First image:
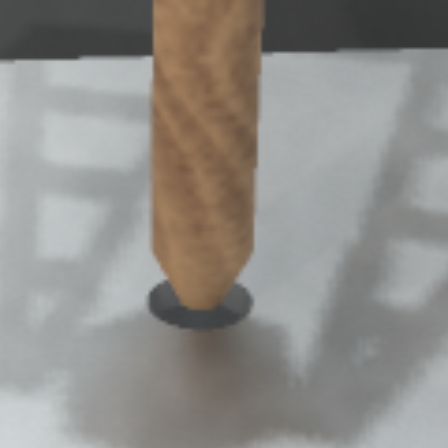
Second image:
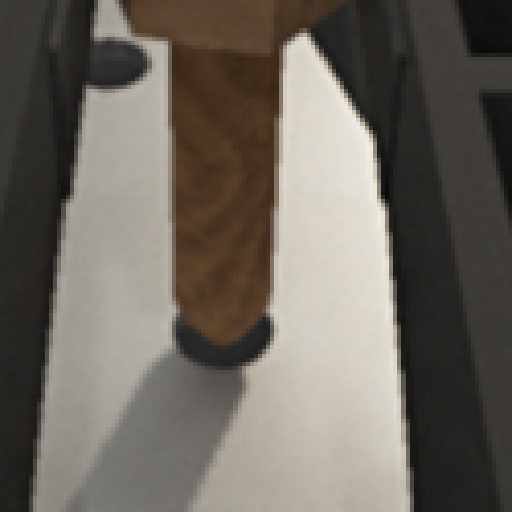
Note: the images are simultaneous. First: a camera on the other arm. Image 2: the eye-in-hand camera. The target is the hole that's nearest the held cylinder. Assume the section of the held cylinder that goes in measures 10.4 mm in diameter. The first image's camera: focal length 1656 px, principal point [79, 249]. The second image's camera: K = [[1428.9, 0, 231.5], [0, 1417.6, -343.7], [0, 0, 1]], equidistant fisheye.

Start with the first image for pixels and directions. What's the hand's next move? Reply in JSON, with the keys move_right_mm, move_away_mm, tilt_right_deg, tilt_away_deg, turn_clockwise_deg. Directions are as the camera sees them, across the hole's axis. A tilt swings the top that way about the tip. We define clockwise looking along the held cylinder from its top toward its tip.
{"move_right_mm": -0.1, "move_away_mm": -0.1, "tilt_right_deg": 0, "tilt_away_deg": 0, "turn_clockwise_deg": 0}
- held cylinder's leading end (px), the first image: [201, 299]
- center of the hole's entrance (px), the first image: [199, 301]
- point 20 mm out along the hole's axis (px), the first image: [203, 127]
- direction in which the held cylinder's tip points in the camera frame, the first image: [0.02, 0.87, 0.50]
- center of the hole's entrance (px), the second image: [223, 329]
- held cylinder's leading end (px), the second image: [222, 329]
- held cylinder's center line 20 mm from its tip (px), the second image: [224, 203]
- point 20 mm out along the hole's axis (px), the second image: [225, 204]
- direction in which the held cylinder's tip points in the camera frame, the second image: [-0.01, 0.92, 0.40]
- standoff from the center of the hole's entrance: 0.2 mm
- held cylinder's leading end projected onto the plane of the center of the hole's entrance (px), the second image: [222, 330]
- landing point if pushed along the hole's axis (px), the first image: [201, 300]
